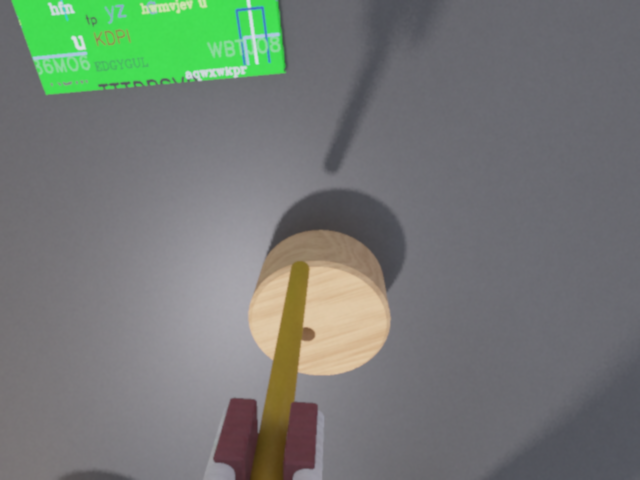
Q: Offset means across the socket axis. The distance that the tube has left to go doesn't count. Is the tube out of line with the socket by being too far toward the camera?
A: Yes
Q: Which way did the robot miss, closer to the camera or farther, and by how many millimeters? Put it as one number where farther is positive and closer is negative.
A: -40 mm
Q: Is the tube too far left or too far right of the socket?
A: left
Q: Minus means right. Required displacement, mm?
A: -6 mm
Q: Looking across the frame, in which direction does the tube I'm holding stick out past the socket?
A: To the left.
